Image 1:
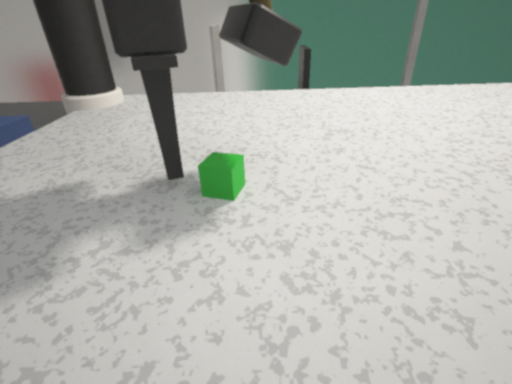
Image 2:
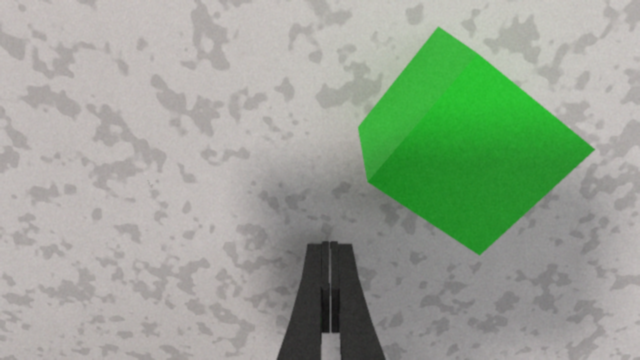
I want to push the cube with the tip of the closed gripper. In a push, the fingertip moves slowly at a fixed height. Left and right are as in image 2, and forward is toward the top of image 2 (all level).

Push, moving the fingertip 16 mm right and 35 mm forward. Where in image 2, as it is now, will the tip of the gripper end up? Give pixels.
[414, 120]

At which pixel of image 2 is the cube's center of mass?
[458, 136]

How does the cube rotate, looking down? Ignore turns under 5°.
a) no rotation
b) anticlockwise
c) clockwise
c
